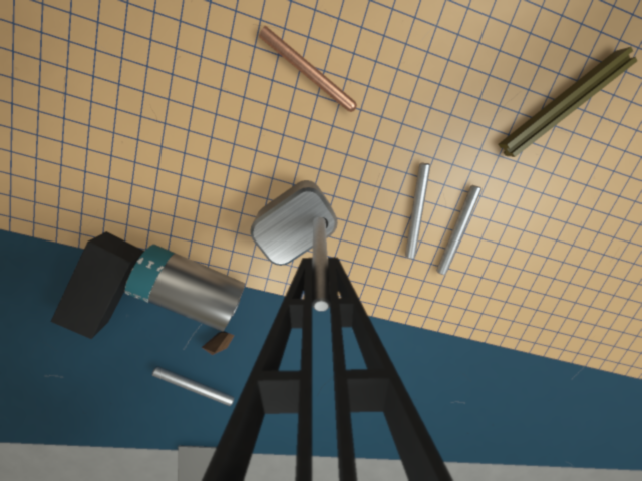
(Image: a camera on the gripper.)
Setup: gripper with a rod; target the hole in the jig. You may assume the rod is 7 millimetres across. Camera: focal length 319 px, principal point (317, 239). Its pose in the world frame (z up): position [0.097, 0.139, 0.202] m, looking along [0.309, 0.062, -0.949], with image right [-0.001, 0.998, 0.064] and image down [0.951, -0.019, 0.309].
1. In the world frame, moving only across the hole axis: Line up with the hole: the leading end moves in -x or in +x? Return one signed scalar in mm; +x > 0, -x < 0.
2

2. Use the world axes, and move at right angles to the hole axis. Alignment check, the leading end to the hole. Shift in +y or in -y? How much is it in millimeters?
2 mm +y

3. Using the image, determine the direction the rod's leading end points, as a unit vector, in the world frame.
[-0.28, 0.05, -0.96]

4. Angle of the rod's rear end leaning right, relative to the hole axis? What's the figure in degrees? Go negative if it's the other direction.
-7

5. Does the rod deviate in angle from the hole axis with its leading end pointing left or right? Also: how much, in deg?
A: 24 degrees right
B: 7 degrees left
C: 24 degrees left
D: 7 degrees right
D

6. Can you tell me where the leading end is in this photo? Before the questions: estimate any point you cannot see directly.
(319, 221)

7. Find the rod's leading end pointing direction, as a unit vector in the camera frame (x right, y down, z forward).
[-0.01, -0.56, 0.83]

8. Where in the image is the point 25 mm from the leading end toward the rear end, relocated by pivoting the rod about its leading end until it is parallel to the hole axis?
(322, 235)

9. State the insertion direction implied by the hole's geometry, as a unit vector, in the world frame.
[0.00, 0.00, -1.00]

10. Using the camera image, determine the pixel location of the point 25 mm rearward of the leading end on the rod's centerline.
(319, 248)

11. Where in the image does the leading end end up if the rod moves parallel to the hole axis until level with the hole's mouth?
(318, 220)

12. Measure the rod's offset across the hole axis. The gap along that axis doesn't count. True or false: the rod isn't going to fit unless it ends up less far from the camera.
False

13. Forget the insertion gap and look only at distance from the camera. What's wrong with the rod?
Too close to the camera.

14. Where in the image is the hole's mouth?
(321, 224)

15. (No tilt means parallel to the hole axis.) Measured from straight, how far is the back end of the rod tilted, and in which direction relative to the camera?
15°, away from the camera
